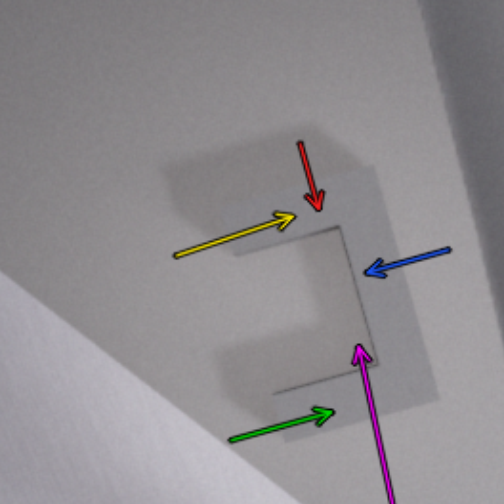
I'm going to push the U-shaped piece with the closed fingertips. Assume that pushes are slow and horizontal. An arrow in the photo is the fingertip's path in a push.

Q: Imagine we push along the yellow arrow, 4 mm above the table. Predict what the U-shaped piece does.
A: It slides, and turns clockwise by about 25° (seen from above).
